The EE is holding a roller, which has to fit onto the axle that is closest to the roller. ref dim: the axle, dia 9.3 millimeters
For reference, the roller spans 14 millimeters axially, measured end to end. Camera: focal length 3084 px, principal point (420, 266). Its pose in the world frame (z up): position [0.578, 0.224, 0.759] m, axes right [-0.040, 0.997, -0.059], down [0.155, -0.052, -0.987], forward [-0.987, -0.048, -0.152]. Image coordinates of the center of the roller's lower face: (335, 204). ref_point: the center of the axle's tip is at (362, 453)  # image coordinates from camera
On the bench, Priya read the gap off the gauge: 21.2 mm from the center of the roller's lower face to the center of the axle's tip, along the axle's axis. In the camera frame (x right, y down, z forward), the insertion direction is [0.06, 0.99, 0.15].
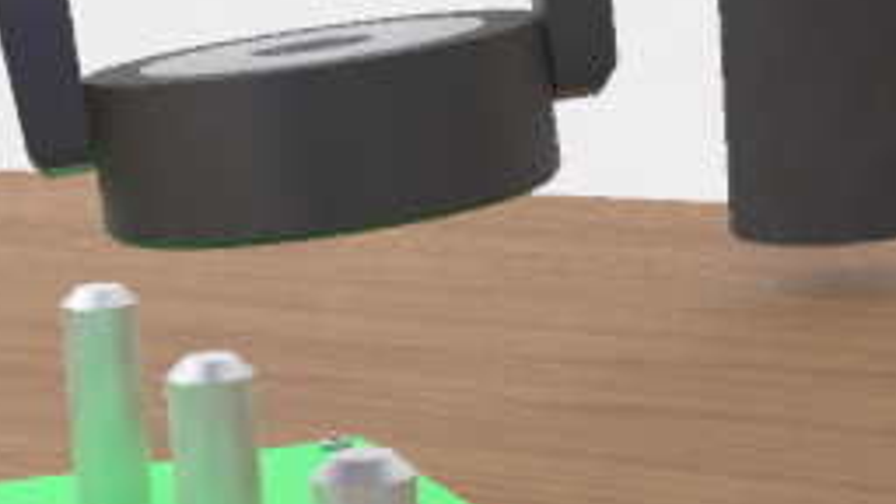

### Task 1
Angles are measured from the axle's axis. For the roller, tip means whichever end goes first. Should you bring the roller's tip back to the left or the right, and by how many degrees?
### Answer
The left, 4.6°

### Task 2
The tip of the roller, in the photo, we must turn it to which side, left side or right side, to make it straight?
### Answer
left

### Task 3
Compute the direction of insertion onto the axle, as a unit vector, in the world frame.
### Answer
[0.00, 0.00, -1.00]

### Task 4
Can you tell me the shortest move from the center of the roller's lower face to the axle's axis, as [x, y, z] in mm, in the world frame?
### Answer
[6.4, 1.5, 0.0]

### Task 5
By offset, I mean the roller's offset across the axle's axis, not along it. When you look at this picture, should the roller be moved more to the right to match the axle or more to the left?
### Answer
right

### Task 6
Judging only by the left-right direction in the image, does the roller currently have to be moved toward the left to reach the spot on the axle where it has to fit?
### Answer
No

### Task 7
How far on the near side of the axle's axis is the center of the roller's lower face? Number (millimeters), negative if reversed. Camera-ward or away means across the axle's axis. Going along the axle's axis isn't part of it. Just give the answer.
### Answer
-6.4

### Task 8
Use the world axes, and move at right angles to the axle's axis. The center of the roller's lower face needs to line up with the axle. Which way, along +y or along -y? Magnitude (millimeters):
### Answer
1.5 mm +y

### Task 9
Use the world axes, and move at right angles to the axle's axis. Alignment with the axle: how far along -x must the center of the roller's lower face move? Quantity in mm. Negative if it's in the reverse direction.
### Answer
-6.4

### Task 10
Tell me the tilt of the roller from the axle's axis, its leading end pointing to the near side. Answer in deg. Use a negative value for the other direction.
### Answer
-0.4
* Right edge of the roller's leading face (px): (561, 171)
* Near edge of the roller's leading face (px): (336, 238)
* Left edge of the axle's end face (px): (330, 455)
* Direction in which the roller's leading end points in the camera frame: [0.14, 0.98, 0.16]
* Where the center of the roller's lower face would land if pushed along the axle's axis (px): (349, 439)
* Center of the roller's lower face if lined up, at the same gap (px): (347, 213)
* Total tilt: 4.6°
